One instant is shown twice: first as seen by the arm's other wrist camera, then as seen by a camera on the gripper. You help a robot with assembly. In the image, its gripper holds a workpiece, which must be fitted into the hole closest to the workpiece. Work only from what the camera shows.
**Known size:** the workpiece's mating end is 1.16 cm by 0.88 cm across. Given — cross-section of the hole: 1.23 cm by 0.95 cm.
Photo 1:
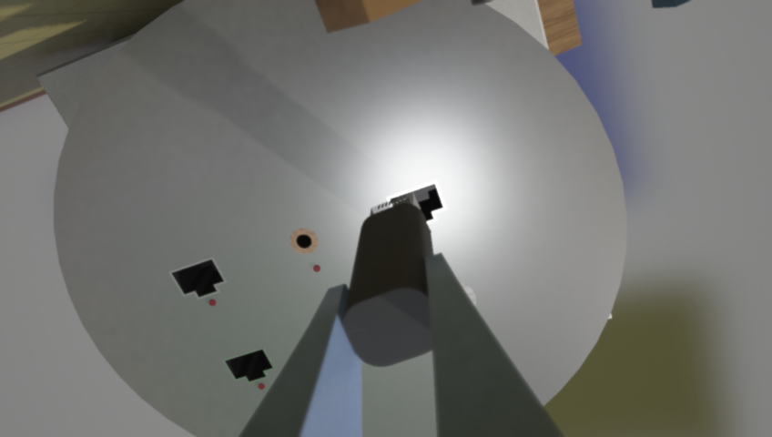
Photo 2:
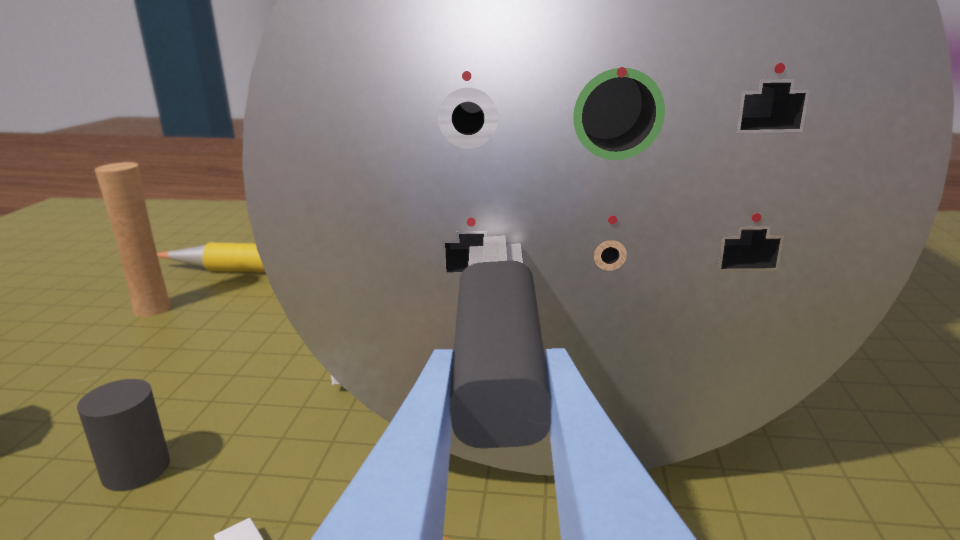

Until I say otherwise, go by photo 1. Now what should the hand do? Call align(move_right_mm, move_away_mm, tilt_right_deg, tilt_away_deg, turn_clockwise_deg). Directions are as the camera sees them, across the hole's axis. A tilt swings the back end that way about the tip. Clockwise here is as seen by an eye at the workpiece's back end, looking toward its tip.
align(5.3, -1.4, 1, 3, 3)

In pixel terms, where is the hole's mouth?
(416, 203)

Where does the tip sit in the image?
(396, 210)

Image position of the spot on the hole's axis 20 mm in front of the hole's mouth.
(421, 237)

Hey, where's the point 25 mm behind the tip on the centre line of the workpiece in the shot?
(395, 250)

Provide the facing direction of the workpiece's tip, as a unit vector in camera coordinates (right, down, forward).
[0.03, -0.36, 0.93]

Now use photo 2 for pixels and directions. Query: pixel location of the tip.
(496, 257)

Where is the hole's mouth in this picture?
(472, 257)

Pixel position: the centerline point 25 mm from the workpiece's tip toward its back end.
(497, 312)

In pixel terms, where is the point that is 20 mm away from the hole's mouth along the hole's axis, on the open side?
(469, 294)

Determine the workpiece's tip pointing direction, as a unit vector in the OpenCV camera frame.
[0.02, -0.44, 0.90]

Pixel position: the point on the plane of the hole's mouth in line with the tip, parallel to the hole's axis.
(495, 257)

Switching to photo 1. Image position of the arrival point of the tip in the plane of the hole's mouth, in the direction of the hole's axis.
(396, 209)

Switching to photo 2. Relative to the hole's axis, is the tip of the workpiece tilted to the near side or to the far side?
near side

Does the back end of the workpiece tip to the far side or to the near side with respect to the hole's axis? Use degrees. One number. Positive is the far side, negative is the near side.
3
